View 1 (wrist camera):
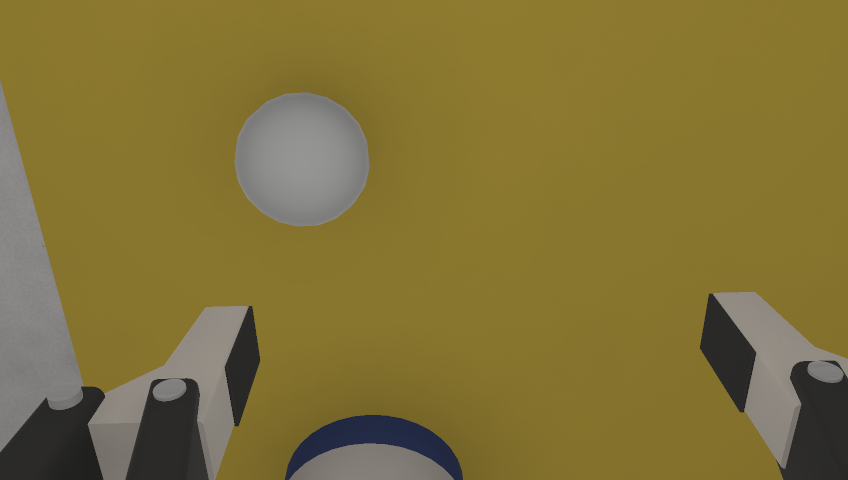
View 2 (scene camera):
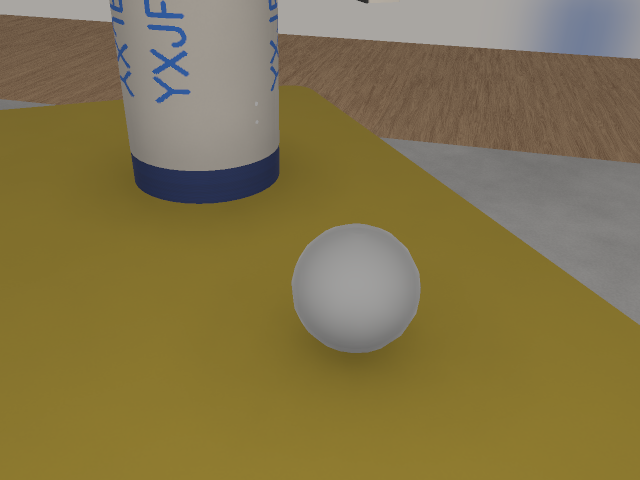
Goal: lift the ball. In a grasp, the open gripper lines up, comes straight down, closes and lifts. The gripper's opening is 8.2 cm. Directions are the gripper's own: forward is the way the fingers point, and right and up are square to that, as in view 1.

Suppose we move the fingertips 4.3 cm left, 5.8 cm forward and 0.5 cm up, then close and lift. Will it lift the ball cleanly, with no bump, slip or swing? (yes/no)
no
